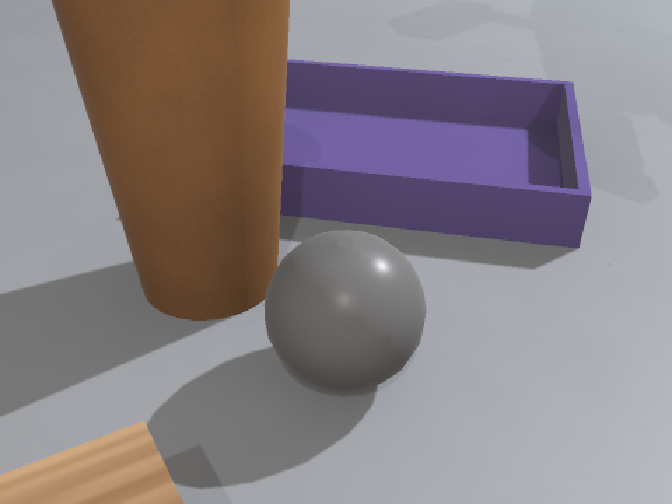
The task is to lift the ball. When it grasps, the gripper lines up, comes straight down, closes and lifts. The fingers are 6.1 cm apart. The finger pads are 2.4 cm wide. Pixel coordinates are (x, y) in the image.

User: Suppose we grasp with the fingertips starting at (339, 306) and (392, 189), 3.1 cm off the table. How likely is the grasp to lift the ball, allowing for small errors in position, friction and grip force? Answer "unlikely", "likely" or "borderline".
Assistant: unlikely
